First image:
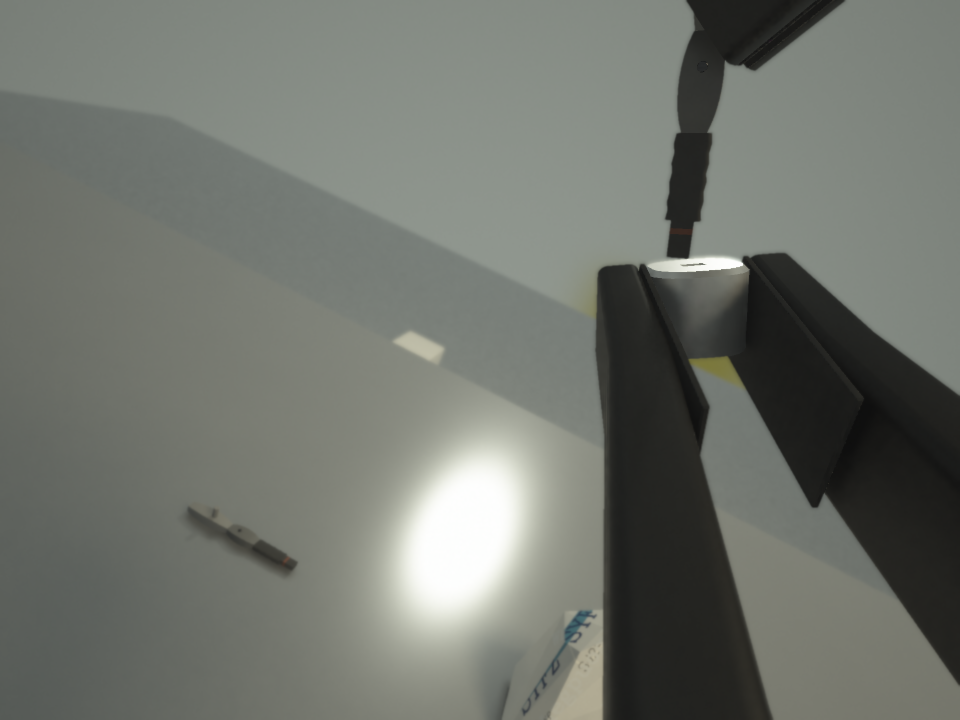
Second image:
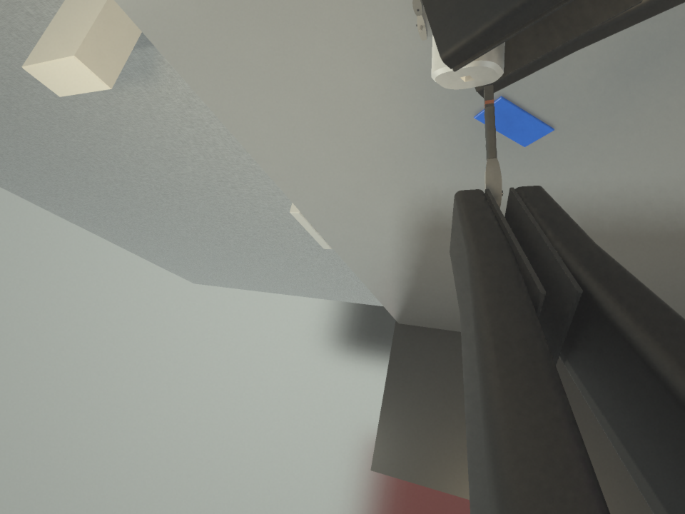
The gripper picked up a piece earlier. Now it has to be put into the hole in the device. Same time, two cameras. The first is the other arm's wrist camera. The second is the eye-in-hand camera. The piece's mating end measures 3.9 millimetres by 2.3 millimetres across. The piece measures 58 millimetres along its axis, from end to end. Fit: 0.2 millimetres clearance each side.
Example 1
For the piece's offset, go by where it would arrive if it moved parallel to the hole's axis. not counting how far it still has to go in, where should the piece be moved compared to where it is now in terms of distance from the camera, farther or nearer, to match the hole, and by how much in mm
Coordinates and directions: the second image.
nearer, 2.5 mm
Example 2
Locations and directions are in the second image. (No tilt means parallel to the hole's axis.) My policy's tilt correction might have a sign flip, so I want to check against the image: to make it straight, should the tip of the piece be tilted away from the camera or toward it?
The tip should be tilted toward the camera.
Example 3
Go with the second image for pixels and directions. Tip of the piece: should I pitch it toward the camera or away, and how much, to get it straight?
Toward, 7°
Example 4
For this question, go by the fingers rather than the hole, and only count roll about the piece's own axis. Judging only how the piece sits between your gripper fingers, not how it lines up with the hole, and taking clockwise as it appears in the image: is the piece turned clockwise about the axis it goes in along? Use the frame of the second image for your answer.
No
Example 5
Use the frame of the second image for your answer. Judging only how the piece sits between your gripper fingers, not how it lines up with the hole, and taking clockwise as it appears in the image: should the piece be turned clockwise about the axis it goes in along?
Yes
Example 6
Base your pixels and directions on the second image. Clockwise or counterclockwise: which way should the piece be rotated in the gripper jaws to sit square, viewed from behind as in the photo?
Clockwise
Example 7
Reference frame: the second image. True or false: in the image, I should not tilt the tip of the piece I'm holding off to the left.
True
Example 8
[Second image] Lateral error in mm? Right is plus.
5.8 mm
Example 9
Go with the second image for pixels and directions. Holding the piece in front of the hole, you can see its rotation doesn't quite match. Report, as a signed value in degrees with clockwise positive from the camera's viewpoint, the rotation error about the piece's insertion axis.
+20 degrees
